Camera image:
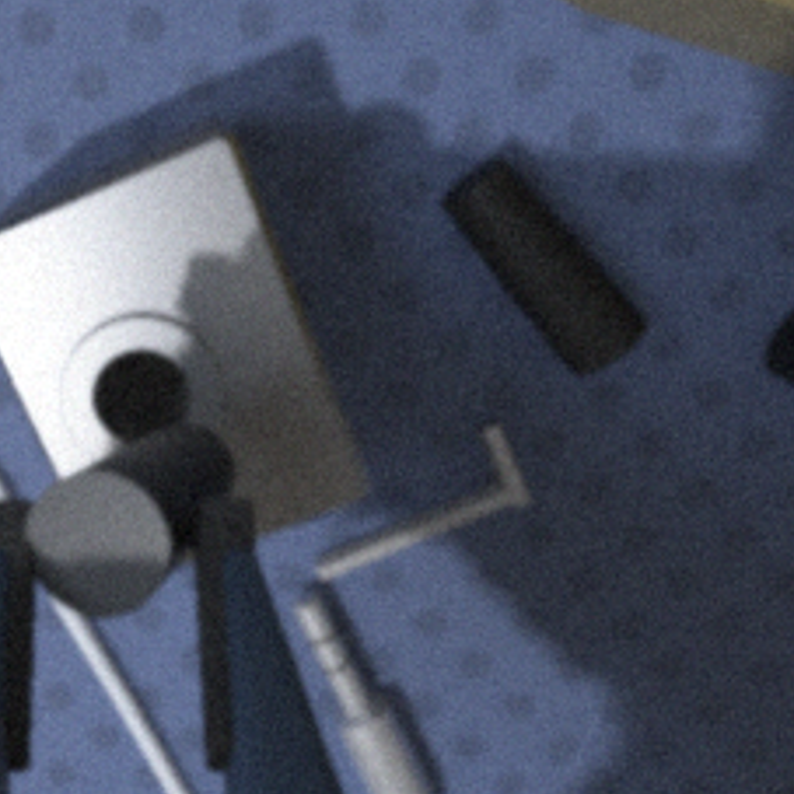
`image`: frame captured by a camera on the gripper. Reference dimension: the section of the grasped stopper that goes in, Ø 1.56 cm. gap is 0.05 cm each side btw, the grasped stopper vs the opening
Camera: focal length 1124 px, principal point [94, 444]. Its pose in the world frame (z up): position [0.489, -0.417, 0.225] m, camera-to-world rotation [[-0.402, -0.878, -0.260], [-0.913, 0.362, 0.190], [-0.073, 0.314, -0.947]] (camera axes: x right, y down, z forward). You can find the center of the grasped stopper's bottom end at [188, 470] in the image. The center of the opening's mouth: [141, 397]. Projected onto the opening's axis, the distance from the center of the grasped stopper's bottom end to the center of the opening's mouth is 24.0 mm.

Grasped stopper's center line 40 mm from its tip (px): [102, 540]
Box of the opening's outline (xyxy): [90, 348, 192, 446]
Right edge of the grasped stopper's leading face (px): [235, 475]
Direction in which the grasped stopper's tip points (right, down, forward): [0.32, -0.17, 0.93]
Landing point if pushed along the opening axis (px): [187, 421]
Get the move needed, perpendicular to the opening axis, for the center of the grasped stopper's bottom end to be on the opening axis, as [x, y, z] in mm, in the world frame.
[6.6, 5.4, 0.0]
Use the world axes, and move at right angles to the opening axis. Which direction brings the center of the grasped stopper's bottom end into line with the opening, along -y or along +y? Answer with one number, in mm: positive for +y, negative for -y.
+5.4
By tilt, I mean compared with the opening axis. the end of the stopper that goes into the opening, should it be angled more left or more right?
left
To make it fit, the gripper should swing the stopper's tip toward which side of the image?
Left
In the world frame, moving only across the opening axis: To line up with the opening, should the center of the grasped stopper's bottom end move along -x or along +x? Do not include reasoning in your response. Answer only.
+x
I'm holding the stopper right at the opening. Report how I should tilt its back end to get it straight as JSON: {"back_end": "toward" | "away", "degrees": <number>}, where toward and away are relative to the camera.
{"back_end": "away", "degrees": 7}
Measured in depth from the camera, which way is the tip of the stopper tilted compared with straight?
Away from the camera
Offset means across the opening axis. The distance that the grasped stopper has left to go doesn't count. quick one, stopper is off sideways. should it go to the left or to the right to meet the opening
to the left
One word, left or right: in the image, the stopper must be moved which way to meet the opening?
left
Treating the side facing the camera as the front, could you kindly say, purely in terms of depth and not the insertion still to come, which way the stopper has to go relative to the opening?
Toward the front
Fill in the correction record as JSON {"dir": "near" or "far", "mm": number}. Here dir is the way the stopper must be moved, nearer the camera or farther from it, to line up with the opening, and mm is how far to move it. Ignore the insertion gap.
{"dir": "near", "mm": 3.7}
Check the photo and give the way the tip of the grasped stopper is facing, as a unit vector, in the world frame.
[-0.22, -0.17, -0.96]
